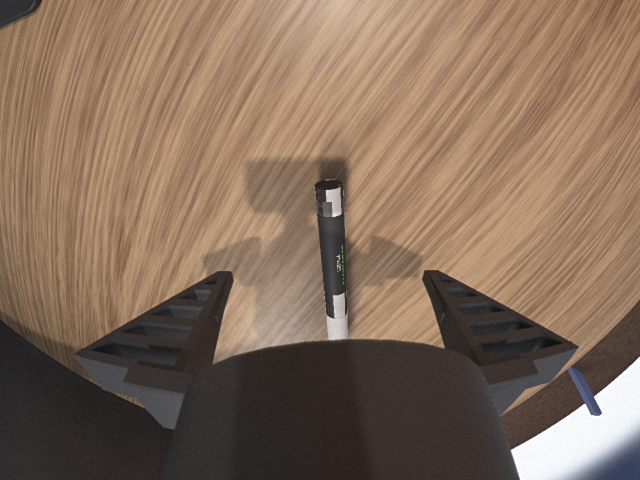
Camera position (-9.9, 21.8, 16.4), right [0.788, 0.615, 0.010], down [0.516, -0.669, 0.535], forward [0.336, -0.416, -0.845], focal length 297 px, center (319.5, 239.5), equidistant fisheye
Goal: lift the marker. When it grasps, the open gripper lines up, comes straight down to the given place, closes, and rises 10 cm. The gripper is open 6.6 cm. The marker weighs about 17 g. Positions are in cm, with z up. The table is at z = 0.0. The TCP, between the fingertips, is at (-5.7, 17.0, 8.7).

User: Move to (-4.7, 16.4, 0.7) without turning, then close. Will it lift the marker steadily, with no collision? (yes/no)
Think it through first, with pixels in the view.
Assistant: Open fingertips: (274, 205) and (386, 205)
Their height above the table: 0.7 cm
Way in: clear.
The fingers overlap it by 0.9 cm from their tips.
Width at the pads: 1.5 cm
Once gripped, the pads press on it head-on.
Weight: about 17 g
Center of mass: (334, 281), 5.7 cm horizontally from the middle of where it's gripped
The pads can hold that.
Answer: yes
